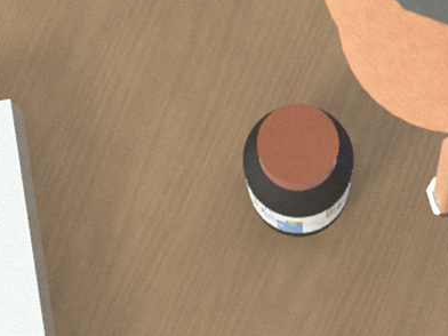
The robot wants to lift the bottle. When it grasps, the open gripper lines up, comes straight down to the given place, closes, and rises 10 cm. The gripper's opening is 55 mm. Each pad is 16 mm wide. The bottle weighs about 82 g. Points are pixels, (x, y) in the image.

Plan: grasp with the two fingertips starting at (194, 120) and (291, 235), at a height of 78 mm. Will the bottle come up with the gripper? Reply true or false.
false
